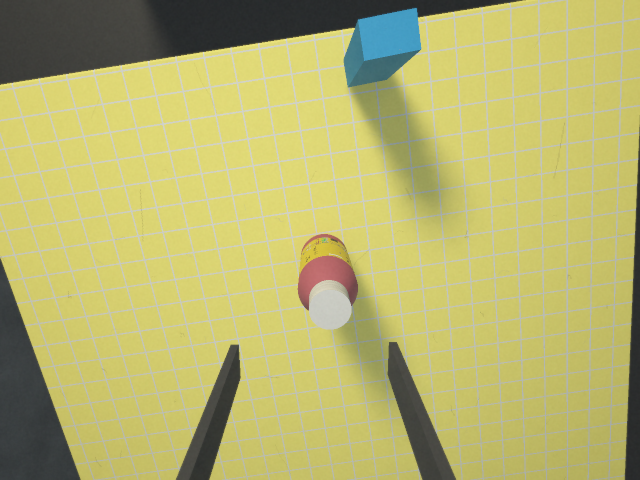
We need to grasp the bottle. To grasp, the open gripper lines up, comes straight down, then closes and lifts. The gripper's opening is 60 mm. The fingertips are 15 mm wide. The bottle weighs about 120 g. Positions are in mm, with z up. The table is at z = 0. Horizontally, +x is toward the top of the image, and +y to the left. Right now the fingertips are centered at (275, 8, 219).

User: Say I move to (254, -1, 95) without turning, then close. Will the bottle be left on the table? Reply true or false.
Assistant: false

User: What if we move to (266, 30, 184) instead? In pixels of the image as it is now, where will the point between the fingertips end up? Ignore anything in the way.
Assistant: (269, 339)

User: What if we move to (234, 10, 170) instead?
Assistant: (310, 379)

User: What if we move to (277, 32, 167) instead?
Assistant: (268, 303)

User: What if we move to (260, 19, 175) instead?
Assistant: (292, 341)
